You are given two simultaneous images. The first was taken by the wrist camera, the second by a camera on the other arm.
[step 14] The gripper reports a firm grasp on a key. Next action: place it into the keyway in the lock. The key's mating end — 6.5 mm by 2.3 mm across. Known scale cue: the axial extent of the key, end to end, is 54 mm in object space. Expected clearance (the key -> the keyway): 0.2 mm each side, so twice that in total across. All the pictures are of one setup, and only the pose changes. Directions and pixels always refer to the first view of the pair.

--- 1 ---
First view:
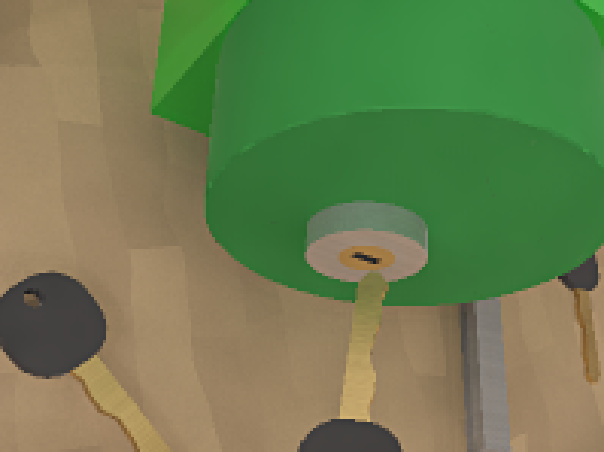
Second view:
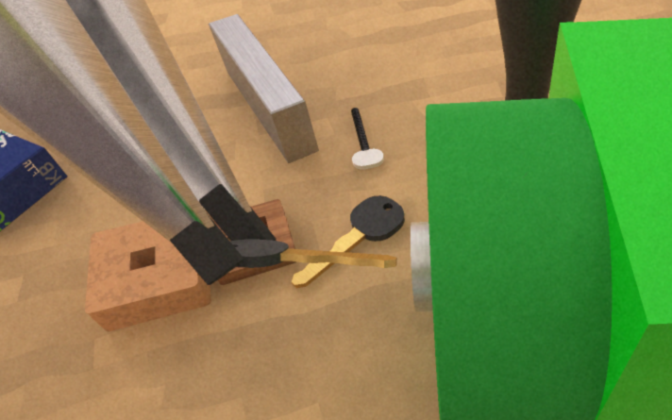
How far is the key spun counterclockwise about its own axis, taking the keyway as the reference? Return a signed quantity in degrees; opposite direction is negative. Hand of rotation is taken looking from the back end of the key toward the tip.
38

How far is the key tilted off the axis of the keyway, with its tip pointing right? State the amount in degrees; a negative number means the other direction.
6

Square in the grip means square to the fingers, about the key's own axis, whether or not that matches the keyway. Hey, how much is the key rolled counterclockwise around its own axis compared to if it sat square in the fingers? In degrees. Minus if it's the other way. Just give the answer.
-2

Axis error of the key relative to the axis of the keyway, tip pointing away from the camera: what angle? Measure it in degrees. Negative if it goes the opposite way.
5

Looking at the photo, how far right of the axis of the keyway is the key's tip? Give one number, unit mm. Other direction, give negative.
2.0

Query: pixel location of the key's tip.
x=375, y=273

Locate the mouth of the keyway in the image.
x=366, y=258

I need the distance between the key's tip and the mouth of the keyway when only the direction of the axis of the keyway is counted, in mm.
4.9 mm

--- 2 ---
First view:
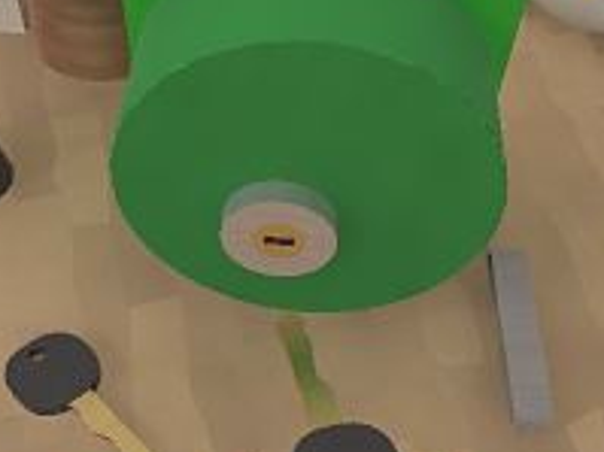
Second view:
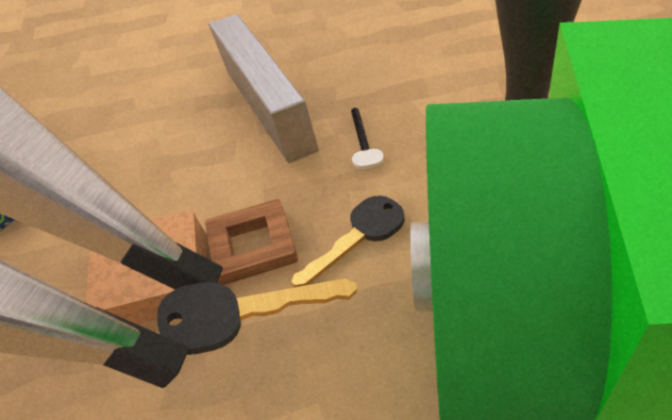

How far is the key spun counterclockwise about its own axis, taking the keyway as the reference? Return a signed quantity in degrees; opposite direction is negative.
-2

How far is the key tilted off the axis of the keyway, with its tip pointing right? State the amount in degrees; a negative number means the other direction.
-18

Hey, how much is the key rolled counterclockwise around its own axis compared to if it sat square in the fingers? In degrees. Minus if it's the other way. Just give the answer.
-9

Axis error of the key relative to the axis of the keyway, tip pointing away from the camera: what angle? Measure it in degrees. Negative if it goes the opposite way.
12

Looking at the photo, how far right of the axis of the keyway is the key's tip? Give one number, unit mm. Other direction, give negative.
3.1

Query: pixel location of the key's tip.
x=287, y=316

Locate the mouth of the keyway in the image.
x=279, y=241

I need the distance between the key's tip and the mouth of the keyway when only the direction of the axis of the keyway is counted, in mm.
17.7 mm

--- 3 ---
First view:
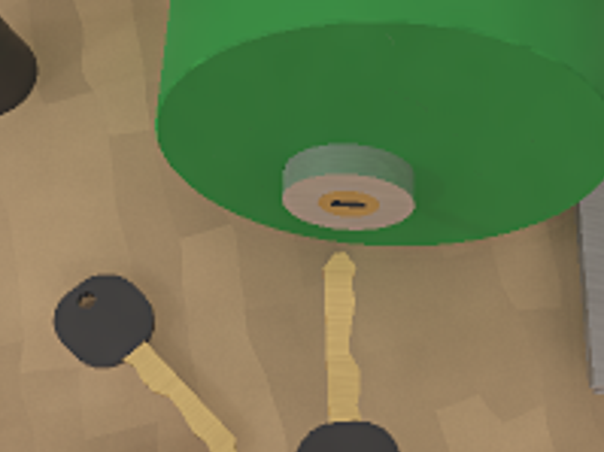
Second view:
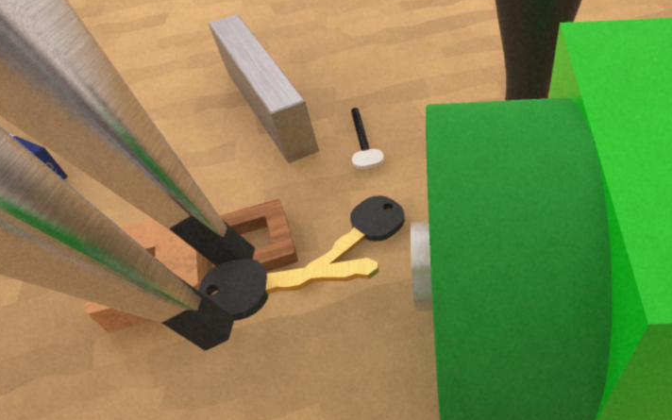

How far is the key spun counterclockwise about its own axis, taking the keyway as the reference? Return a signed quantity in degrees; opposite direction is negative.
2

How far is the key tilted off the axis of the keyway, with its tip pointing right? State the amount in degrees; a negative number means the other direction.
-5

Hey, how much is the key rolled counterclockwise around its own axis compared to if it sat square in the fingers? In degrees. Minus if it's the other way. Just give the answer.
-8

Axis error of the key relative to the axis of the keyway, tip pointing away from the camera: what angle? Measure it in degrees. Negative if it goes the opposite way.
-4

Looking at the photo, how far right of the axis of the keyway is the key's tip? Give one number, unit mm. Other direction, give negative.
-1.3

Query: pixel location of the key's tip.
x=339, y=254

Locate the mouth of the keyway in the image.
x=348, y=204

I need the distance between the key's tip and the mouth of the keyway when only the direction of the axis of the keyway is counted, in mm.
10.7 mm

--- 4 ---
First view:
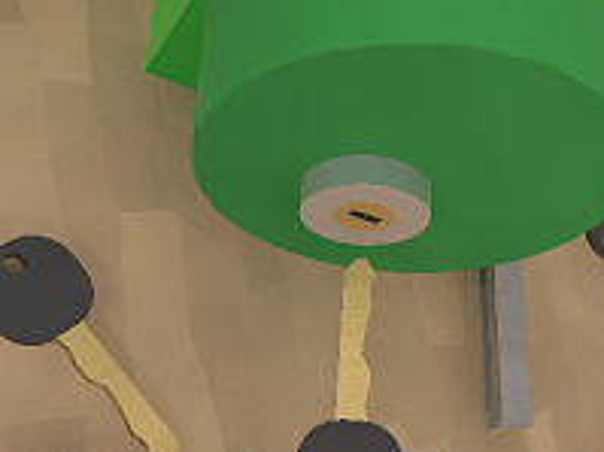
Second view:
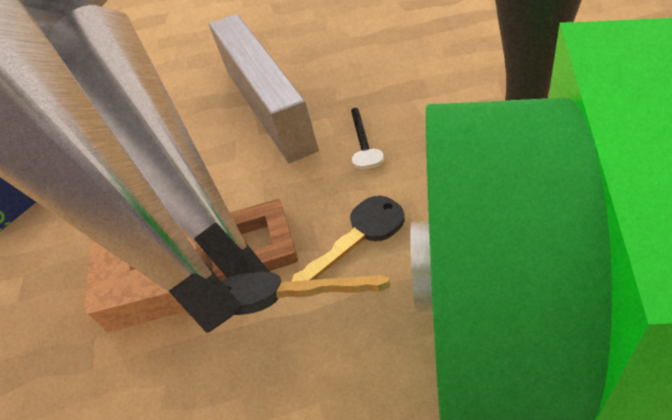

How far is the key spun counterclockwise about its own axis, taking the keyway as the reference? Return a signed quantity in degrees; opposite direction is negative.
27

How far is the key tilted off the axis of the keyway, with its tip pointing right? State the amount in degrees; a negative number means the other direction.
1

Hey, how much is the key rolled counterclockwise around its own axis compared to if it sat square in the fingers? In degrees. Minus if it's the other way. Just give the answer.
-10

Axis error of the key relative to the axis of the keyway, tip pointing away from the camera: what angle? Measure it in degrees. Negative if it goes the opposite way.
-2

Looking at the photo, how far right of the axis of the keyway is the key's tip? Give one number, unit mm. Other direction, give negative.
-0.6

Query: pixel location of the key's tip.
x=361, y=261

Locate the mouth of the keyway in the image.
x=365, y=216

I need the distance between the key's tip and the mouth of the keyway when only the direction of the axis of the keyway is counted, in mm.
7.7 mm

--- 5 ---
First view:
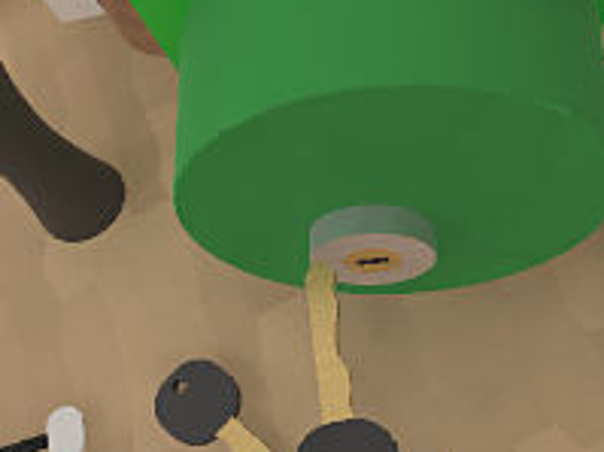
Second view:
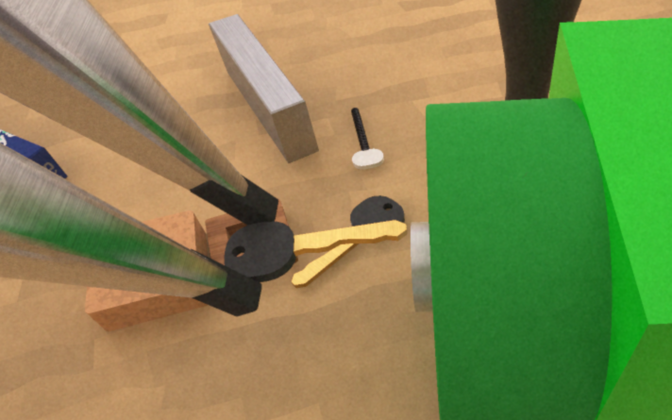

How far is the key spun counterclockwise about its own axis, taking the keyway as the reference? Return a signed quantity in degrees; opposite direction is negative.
1

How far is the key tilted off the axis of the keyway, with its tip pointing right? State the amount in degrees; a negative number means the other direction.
-6

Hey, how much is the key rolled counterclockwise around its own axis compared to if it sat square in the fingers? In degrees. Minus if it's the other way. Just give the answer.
8

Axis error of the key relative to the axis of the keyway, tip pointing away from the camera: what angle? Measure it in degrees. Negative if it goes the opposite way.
-1

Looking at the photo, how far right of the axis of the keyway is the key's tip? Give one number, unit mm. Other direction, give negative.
-11.0

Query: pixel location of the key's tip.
x=319, y=262

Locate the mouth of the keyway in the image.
x=373, y=261

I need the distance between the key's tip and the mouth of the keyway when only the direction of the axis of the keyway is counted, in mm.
1.7 mm

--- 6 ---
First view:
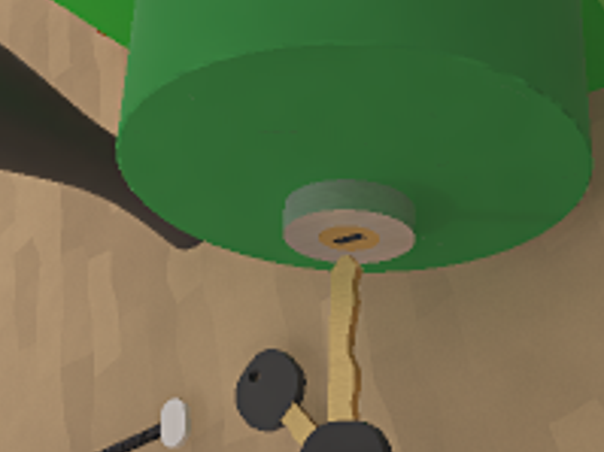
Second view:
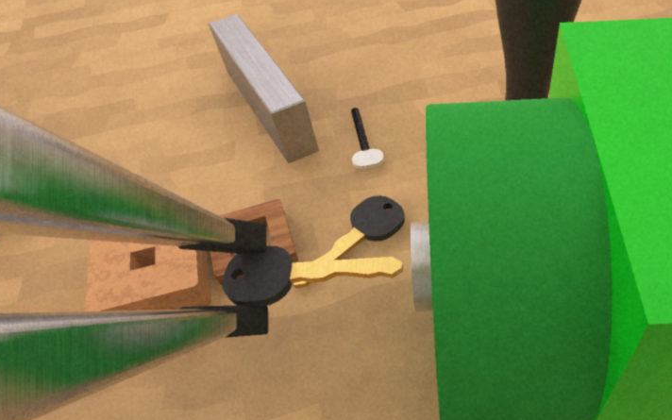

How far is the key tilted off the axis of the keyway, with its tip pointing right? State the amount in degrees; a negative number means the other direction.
-1

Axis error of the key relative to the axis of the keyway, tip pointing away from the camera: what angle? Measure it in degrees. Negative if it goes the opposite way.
-3

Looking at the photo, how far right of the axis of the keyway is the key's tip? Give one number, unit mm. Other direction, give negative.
-0.3

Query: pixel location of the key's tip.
x=347, y=257

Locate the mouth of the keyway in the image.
x=349, y=238

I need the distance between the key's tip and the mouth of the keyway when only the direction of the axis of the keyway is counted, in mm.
3.5 mm
